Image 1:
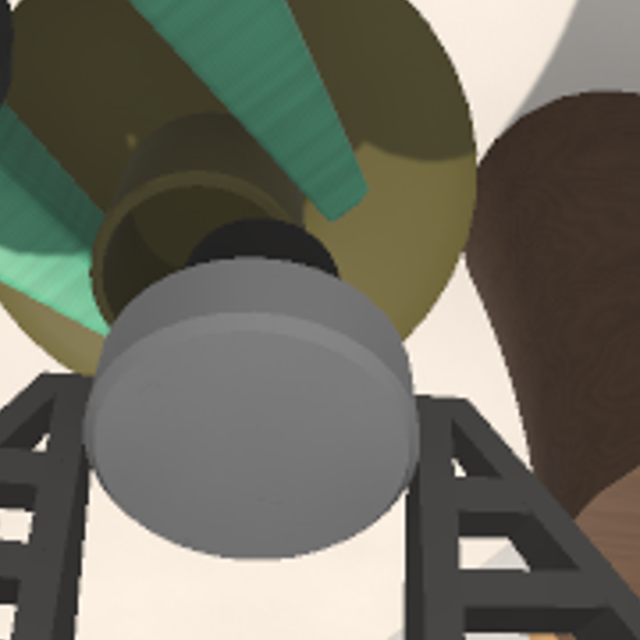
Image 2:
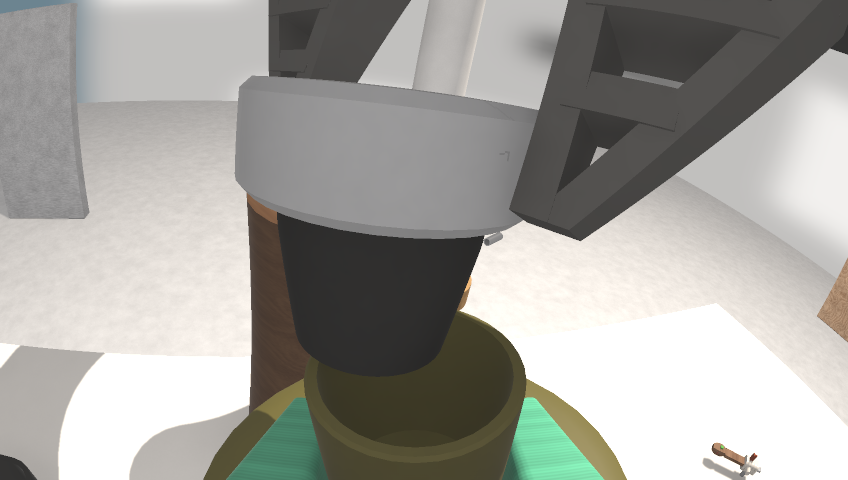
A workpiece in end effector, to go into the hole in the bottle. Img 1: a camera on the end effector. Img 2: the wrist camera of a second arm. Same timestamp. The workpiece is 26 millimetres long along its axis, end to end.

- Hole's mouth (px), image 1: (198, 278)
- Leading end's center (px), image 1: (260, 286)
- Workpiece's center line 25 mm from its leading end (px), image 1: (250, 454)
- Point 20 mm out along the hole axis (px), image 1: (184, 370)
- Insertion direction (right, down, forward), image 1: [0.01, -0.45, 0.89]
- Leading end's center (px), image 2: (369, 329)
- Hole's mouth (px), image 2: (415, 367)
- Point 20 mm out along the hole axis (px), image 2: (415, 182)
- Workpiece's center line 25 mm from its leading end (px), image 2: (396, 93)
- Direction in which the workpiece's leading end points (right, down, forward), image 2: [-0.13, 0.94, 0.32]
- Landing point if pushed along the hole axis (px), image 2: (370, 340)
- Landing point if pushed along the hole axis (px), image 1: (260, 280)
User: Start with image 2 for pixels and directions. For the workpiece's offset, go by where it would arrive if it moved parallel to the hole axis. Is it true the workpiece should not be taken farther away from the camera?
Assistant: Yes
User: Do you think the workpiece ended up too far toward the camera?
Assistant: No
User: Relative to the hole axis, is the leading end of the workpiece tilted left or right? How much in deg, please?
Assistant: Left, 8°
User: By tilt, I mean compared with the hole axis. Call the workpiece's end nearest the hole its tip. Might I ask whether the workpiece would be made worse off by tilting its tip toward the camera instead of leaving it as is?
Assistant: Yes
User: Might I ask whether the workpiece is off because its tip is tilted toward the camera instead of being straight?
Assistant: Yes
